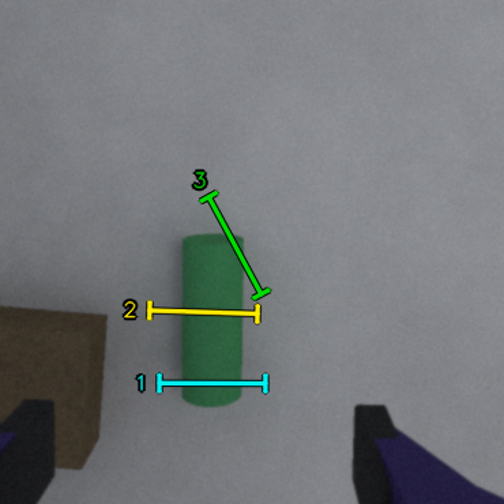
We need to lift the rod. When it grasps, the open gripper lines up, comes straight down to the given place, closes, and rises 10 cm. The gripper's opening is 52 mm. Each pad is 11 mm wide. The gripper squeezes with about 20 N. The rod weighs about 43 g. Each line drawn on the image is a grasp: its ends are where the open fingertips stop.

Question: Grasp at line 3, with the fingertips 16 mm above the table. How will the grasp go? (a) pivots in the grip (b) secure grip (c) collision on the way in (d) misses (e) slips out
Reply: e
